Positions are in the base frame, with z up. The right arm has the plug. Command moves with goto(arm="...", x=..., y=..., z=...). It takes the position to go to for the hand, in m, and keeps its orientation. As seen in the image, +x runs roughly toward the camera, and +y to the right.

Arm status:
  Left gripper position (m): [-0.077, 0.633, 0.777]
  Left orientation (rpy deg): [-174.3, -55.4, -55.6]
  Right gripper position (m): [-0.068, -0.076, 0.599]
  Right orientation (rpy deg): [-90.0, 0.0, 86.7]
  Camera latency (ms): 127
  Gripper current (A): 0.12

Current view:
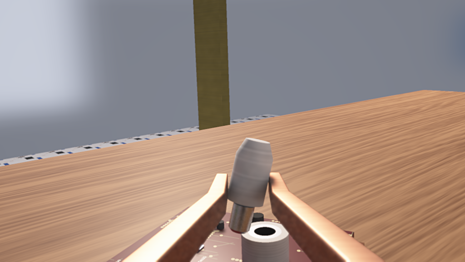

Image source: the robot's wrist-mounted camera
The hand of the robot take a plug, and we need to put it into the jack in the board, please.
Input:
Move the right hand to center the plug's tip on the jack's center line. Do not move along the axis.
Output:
goto(arm="right", x=-0.075, y=-0.064, z=0.599)
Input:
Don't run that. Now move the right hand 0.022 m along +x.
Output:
goto(arm="right", x=-0.046, y=-0.076, z=0.599)
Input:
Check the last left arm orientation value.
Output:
[-174.3, -55.4, -55.6]
